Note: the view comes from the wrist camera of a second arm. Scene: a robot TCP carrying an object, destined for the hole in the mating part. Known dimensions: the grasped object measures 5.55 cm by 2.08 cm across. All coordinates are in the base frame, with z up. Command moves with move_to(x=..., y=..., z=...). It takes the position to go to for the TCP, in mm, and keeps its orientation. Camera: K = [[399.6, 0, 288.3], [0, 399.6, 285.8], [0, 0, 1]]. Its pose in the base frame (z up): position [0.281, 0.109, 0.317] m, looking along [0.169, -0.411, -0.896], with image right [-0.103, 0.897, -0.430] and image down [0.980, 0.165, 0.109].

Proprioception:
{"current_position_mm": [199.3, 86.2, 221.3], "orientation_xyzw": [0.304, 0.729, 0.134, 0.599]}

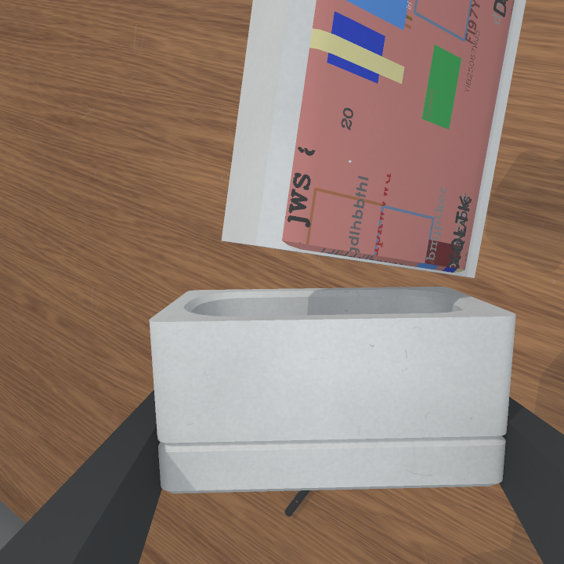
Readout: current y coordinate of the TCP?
86.2
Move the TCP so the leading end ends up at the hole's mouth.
move_to(x=209.4, y=80.3, z=221.8)
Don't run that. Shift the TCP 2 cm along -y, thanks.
move_to(x=199.3, y=66.2, z=221.3)
